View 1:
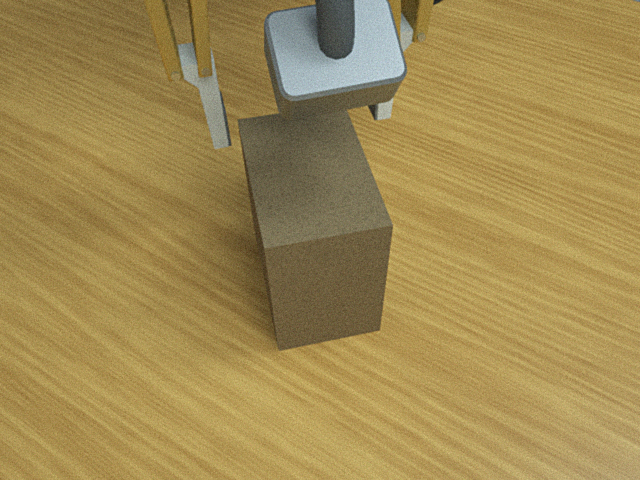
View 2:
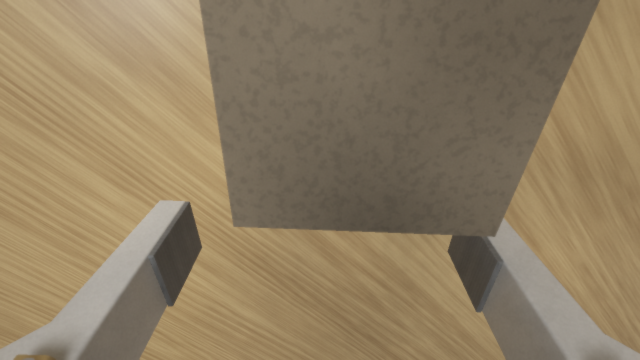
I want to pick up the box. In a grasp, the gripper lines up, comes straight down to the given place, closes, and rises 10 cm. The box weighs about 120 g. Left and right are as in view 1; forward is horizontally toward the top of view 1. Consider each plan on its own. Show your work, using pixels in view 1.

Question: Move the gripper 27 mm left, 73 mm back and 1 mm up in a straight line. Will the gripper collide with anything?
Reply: Path of the gripper's tip: (300, 122) to (244, 214)
Height above the table: 65 mm to 65 mm
After 40 mm, a finger hits the box at (344, 107).
Answer: Yes.

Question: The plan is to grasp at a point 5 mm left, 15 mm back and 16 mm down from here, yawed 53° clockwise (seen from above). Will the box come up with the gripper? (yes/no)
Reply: Open fingertips: (240, 131) and (350, 191)
Their height above the table: 49 mm
Way in: a finger hits the box at (341, 145).
Answer: no

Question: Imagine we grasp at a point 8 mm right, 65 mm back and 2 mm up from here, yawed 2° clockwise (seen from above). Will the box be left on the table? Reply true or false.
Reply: Open fingertips: (232, 215) and (393, 187)
Their height above the table: 66 mm
Way in: clear.
The fingers overlap it by 24 mm from their tips.
Width at the pads: 57 mm
Once gripped, the pads press on it head-on.
Weight: about 120 g
Center of mass: (311, 228), 1 mm horizontally from the middle of where it's gripped
The pads can hold that.
Answer: false

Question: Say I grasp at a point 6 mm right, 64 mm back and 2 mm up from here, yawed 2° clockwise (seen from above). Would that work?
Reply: Open fingertips: (226, 213) and (387, 185)
Their height above the table: 67 mm
Way in: clear.
The fingers overlap it by 24 mm from their tips.
Width at the pads: 57 mm
Once gripped, the pads press on it head-on.
Weight: about 120 g
Center of mass: (311, 228), 2 mm horizontally from the middle of where it's gripped
The pads can hold that.
Answer: Yes.

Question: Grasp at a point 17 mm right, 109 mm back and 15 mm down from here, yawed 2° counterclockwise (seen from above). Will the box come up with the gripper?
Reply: Open fingertips: (247, 309) and (412, 268)
Their height above the table: 50 mm
Way in: clear.
The fingers overlap it by 41 mm from their tips.
Width at the pads: 58 mm
Once gripped, the pads press on it head-on.
Weight: about 120 g
Center of mass: (311, 228), 43 mm horizontally from the middle of where it's gripped
The pads can hold that.
Answer: Yes
